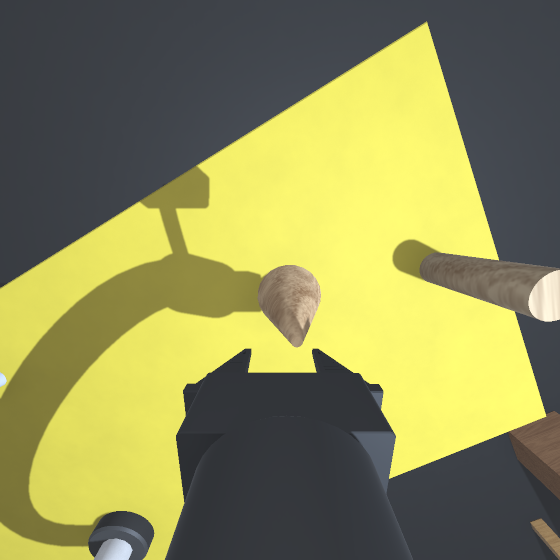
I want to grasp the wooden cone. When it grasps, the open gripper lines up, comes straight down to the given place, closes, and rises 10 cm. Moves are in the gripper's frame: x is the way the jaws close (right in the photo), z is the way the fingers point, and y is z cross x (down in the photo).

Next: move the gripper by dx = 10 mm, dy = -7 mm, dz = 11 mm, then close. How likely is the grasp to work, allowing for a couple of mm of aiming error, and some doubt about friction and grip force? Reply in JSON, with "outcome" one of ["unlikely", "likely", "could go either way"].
{"outcome": "could go either way"}
